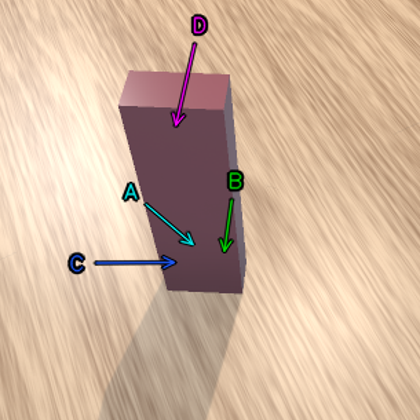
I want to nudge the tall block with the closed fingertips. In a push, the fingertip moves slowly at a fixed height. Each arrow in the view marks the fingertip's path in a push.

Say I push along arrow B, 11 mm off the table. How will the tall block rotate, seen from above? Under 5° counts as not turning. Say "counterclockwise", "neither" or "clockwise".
clockwise
